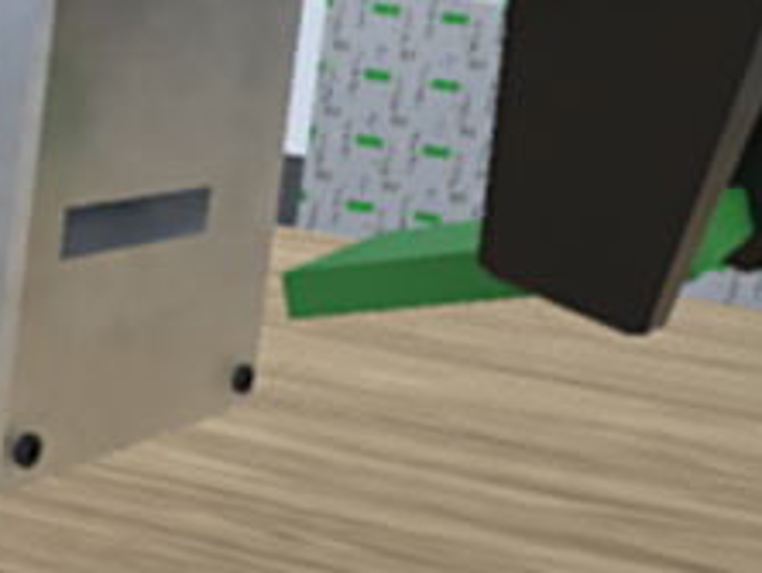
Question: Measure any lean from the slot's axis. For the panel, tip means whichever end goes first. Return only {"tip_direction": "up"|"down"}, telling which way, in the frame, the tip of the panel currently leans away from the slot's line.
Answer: {"tip_direction": "down"}

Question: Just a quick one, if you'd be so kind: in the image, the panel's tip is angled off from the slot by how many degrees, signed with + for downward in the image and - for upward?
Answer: +20°
